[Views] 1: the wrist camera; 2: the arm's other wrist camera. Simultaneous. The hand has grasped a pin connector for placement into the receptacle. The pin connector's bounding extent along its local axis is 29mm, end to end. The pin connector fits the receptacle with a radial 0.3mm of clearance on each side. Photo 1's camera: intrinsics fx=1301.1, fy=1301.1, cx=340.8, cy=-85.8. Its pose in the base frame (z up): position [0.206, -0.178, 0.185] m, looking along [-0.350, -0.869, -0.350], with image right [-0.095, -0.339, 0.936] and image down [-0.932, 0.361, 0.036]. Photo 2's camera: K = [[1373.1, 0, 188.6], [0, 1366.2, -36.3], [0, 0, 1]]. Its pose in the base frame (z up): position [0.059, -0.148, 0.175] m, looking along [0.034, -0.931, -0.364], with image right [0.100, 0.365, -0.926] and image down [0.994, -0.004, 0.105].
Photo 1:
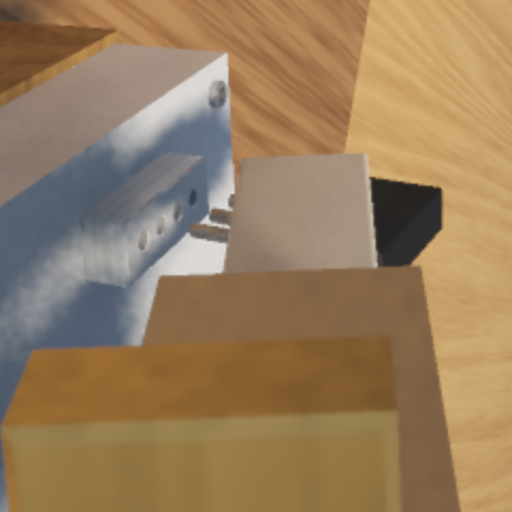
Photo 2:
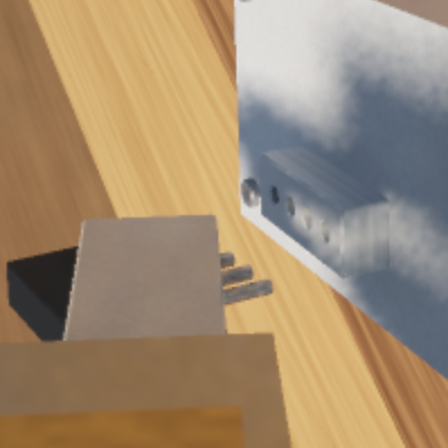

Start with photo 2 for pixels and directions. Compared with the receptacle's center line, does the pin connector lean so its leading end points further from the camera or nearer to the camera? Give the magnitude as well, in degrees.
further, 4.2 degrees
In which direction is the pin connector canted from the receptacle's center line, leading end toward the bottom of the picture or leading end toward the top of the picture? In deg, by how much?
up, 2.0 degrees
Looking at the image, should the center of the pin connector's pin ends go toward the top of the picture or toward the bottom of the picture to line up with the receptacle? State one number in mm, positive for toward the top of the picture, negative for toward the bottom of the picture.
5.3
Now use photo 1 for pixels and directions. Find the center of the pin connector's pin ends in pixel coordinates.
x=222, y=208
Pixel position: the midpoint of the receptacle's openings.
x=170, y=218
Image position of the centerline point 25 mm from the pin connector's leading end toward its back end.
x=387, y=235
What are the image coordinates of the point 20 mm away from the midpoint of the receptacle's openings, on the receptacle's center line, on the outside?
x=297, y=235
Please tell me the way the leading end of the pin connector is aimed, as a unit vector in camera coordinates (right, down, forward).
[-0.90, -0.05, 0.42]
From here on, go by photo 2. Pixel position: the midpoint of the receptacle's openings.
x=297, y=213
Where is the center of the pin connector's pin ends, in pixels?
x=240, y=265
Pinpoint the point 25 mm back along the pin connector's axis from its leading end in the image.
x=64, y=308
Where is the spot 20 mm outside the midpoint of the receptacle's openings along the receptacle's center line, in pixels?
x=161, y=239
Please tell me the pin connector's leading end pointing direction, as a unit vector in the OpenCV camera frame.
[0.89, -0.12, 0.44]
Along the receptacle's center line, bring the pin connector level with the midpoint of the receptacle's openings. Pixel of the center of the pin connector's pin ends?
x=309, y=251
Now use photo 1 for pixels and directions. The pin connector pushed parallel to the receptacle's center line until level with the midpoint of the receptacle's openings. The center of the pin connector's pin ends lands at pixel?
x=157, y=199
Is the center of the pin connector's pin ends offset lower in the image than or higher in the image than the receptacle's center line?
higher
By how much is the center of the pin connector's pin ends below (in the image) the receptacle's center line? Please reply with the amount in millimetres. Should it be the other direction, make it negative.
-2.4
